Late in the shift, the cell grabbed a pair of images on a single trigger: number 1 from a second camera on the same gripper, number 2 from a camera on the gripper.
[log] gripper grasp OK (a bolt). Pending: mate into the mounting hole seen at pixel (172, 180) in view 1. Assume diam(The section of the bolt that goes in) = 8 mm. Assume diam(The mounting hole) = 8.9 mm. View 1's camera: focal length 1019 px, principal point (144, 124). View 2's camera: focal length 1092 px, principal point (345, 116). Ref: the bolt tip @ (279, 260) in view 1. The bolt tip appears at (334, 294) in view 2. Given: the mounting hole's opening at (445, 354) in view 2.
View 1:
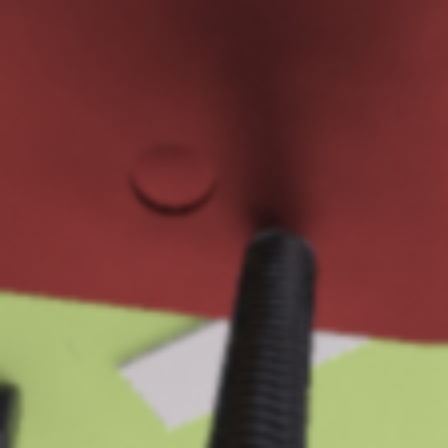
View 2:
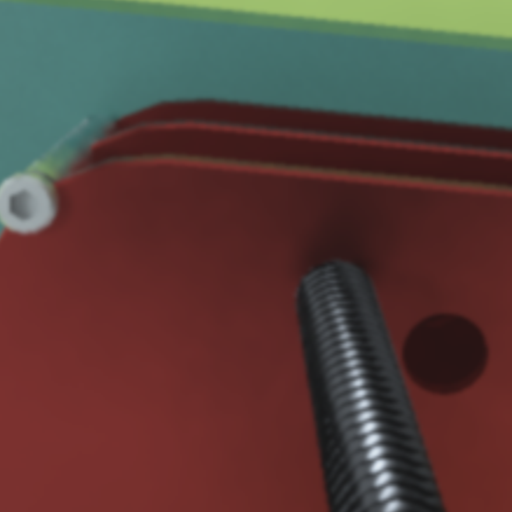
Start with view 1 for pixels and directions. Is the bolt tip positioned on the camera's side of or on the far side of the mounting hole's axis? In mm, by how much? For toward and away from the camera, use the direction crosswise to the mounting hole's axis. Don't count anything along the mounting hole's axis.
Far side, 7.6 mm
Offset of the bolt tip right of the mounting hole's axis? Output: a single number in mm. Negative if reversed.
11.3
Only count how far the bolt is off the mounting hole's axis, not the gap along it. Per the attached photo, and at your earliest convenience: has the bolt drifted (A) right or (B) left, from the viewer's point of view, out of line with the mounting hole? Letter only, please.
A
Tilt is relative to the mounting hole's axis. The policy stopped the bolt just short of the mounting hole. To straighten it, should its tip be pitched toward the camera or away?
Its tip should be pitched toward the camera.
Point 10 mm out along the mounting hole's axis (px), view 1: (166, 234)
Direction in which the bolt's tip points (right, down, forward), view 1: [0.18, -0.38, 0.90]
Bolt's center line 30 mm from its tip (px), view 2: (376, 470)
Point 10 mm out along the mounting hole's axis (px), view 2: (456, 397)
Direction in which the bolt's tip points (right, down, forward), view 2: [-0.11, -0.27, 0.96]
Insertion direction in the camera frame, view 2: [-0.01, -0.19, 0.98]
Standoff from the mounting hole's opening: 2.8 mm
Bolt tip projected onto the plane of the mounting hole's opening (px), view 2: (334, 285)
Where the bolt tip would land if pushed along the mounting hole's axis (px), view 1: (278, 244)
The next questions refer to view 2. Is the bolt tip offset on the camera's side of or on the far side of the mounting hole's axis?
Camera's side
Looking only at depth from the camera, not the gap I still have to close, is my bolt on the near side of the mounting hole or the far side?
It's on the near side.
